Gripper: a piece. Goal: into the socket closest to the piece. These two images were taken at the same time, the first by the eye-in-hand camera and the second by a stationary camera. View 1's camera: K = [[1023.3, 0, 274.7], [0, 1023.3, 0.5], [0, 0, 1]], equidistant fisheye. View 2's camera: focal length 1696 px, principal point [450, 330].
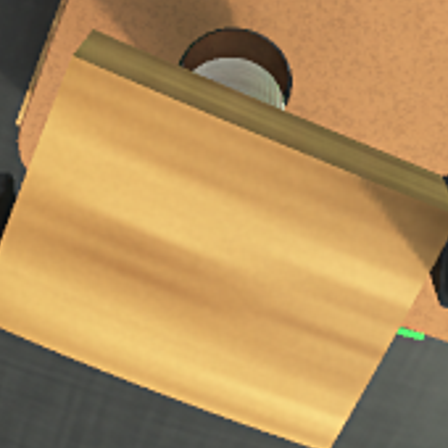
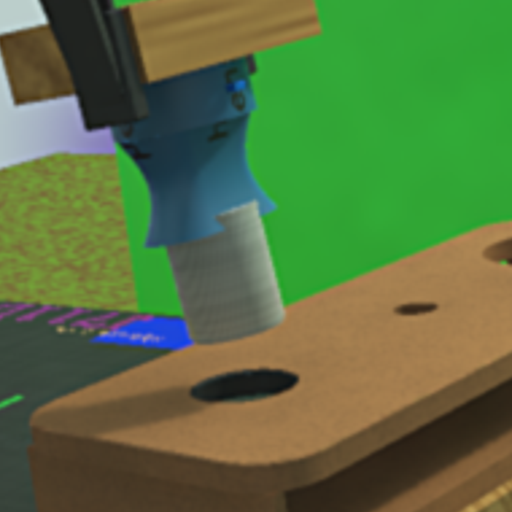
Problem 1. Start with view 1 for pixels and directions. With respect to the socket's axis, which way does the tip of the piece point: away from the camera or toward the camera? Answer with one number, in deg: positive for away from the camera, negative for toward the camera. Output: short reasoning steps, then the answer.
If it were straight, the piece would be seen about 25° from end-on
It's seen about 17° from end-on
Its rear end leans 25 - 17 = 8° toward the camera, so its tip points away from the camera
Final answer: 8
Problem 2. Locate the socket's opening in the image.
[234, 82]
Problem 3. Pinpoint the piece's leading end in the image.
[230, 108]
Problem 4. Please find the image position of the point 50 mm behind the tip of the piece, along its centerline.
[215, 218]
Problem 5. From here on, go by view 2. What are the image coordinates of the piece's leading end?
[238, 330]
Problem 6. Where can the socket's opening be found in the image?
[244, 385]
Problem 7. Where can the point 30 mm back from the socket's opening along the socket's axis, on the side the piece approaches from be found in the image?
[226, 240]
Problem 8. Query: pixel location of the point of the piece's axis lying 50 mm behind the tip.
[175, 84]
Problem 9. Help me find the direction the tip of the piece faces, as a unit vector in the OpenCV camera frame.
[0.21, 0.95, 0.23]
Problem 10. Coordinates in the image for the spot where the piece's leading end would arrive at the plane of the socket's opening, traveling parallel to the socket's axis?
[245, 385]
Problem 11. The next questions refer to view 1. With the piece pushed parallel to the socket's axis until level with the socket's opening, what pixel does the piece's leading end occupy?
[234, 82]
